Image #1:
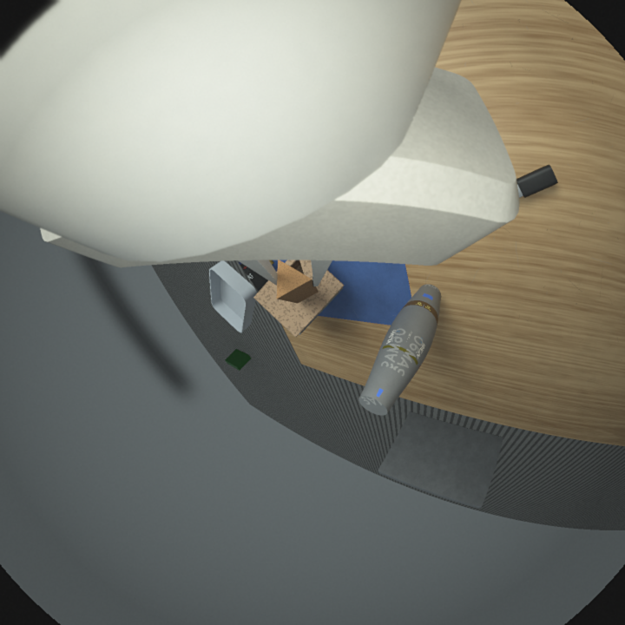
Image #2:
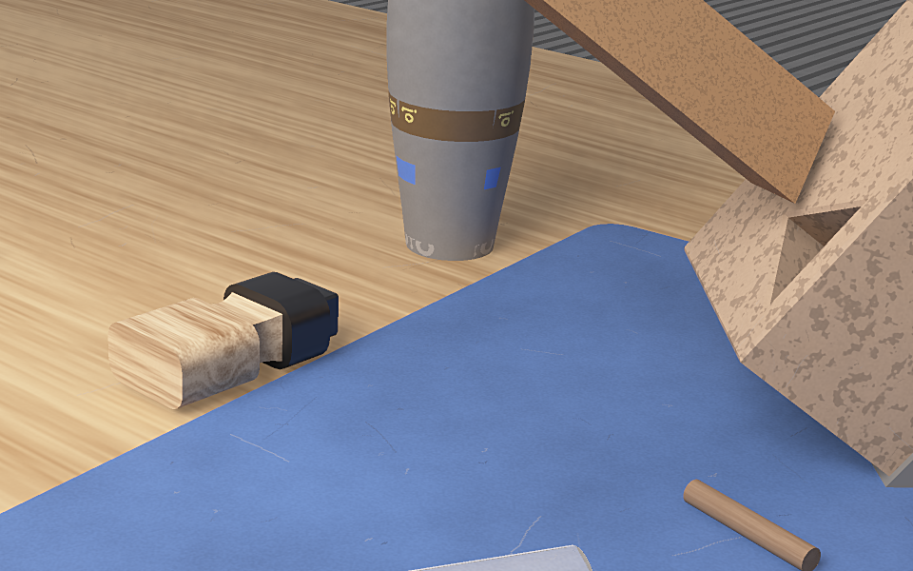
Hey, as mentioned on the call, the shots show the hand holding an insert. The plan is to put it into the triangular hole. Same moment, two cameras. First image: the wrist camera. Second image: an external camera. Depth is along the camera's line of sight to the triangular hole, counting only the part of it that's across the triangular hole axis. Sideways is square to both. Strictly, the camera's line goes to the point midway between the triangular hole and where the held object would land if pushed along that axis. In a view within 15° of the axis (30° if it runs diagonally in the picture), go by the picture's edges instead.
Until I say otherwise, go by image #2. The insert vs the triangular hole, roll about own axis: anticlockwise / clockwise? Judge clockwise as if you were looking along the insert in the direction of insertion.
anticlockwise
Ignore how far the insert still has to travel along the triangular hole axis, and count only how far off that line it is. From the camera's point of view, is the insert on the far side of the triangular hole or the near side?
The far side
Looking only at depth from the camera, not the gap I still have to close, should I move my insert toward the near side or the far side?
Toward the near side.
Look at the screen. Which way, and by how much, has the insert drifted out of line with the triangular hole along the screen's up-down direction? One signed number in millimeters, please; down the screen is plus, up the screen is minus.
-11.8 mm
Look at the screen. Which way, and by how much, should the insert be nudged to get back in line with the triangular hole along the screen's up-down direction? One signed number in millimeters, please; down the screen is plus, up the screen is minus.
+11.8 mm
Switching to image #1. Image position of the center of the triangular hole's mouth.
[295, 271]
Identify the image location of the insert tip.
[304, 291]
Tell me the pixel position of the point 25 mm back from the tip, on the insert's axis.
[302, 289]
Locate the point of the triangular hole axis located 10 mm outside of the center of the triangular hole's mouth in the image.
[294, 270]
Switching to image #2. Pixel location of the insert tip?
[793, 165]
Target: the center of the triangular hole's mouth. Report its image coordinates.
[803, 241]
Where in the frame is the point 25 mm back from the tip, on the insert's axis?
[716, 102]
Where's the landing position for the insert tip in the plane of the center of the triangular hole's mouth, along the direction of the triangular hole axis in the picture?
[805, 176]
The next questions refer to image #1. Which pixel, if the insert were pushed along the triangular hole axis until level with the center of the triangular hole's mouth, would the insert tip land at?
[305, 291]
